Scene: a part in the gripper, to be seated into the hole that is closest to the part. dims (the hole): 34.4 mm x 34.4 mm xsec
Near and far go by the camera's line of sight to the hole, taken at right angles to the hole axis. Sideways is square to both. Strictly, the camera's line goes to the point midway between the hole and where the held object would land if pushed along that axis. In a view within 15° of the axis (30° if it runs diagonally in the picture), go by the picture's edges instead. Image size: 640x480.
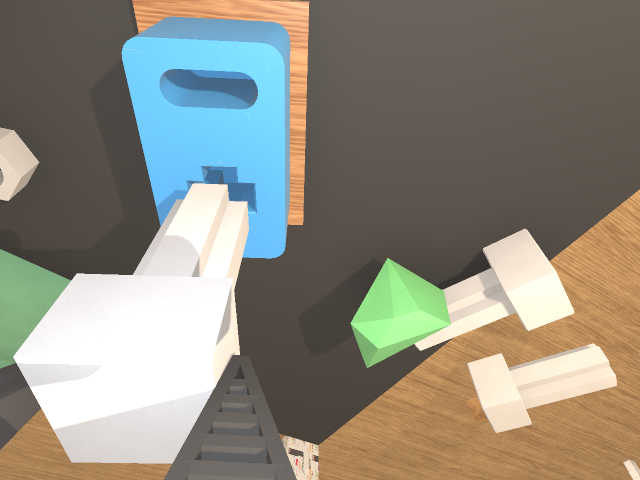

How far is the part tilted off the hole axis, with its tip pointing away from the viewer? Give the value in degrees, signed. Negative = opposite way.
3

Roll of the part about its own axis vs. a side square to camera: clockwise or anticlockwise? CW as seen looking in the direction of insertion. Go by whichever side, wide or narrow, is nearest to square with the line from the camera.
Anticlockwise

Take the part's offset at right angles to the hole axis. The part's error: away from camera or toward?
Toward the camera.

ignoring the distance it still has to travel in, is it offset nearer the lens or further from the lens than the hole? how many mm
nearer the lens, 1.9 mm

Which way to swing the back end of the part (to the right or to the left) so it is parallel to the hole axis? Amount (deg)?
1° right

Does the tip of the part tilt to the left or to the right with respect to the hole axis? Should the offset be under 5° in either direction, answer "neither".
neither

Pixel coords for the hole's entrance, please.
x=221, y=197

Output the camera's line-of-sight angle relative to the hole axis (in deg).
34

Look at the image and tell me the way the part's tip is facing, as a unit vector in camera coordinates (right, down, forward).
[-0.01, -0.56, 0.83]

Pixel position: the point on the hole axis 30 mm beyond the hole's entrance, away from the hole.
x=209, y=231

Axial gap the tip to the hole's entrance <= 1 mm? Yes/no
No

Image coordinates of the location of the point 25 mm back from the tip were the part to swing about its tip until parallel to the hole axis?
x=202, y=245

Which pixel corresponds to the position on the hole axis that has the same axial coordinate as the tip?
x=214, y=217

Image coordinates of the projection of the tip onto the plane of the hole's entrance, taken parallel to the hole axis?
x=221, y=194

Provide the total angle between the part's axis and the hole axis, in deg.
3
